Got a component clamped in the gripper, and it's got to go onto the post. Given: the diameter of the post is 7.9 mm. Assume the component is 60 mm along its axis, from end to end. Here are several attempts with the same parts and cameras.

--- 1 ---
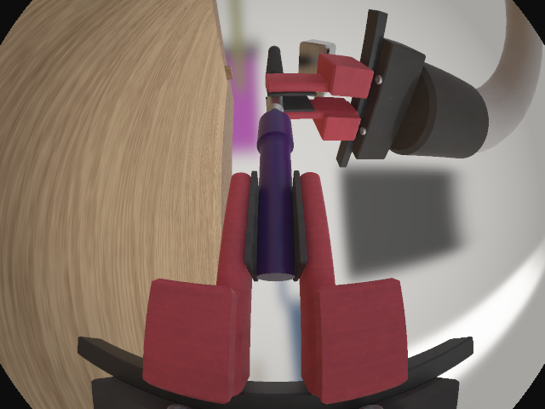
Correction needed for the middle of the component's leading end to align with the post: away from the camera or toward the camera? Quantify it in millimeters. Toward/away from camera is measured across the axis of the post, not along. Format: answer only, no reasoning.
0.0 mm

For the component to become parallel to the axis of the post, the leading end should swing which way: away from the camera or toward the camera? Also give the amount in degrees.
0.0°
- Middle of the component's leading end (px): (275, 123)
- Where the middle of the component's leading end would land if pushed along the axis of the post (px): (275, 112)
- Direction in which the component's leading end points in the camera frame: [0.01, -0.83, 0.56]

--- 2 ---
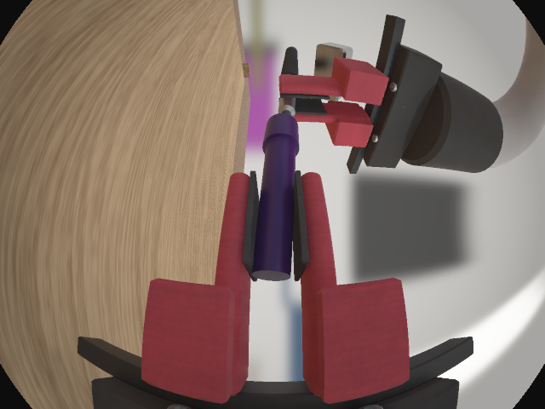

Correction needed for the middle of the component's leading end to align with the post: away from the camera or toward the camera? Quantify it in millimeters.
1.3 mm toward

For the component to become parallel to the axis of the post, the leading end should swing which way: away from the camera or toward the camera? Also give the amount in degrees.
2.4° toward
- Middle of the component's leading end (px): (282, 126)
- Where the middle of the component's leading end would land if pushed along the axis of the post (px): (283, 116)
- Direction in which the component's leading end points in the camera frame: [0.07, -0.80, 0.59]

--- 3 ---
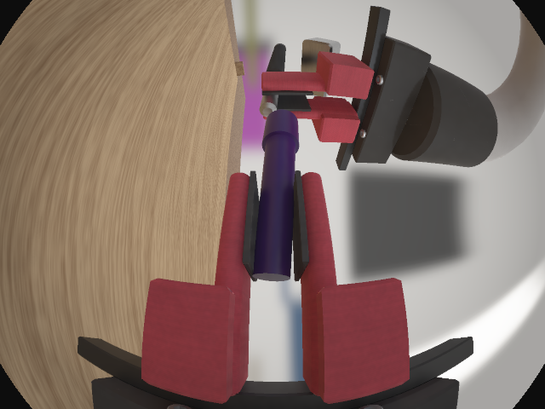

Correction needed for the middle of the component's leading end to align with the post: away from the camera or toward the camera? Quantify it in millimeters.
0.3 mm toward

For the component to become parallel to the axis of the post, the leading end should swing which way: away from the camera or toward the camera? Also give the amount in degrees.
0.0°
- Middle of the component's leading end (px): (281, 122)
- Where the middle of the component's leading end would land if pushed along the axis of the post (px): (282, 114)
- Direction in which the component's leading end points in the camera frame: [0.07, -0.83, 0.55]

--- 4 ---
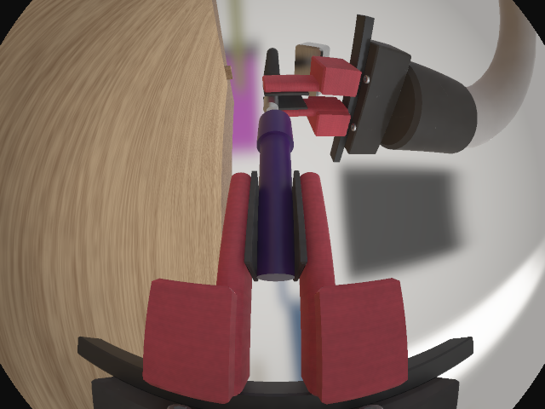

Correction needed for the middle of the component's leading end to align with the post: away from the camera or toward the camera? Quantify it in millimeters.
4.6 mm away

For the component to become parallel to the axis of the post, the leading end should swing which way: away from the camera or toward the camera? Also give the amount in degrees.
0.6° away
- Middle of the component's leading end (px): (275, 122)
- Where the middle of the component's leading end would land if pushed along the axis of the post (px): (274, 102)
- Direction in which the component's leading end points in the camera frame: [0.00, -0.84, 0.55]

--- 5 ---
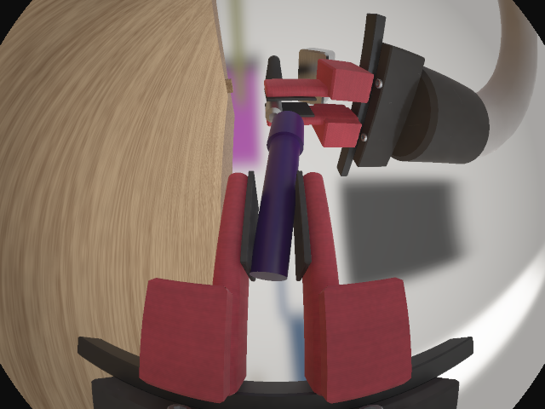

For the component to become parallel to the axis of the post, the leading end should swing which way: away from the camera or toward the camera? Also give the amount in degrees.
3.4° away
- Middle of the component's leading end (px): (287, 124)
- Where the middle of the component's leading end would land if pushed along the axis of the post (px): (287, 117)
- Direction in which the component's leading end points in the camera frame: [0.12, -0.82, 0.56]

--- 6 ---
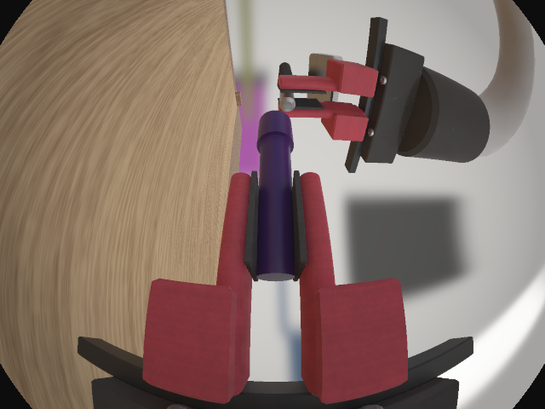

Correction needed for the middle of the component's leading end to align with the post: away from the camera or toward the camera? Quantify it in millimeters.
3.0 mm toward

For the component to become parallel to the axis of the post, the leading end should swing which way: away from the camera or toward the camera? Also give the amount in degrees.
8.6° away
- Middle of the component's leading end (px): (275, 123)
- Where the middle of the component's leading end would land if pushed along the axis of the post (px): (276, 110)
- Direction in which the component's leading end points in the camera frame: [0.01, -0.83, 0.56]

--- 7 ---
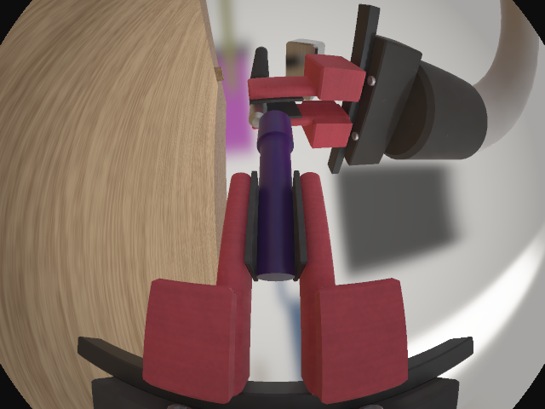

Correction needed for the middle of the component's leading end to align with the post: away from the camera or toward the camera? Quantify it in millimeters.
0.7 mm toward

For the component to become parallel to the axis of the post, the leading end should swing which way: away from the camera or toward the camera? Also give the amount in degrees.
0.1° toward
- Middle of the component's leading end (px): (275, 123)
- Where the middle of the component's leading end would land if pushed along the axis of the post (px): (275, 123)
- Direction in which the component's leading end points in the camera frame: [0.01, -0.83, 0.56]

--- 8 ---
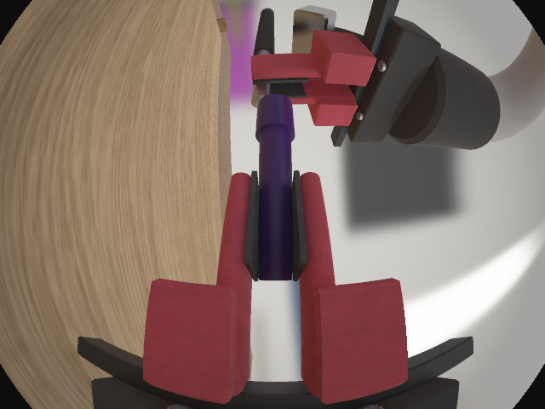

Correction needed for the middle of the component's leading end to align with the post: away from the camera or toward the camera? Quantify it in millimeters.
3.6 mm away

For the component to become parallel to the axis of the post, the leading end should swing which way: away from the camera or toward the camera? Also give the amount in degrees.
0.0°
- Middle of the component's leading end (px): (274, 106)
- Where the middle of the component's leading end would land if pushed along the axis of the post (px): (274, 98)
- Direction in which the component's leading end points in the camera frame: [0.00, -0.94, 0.33]
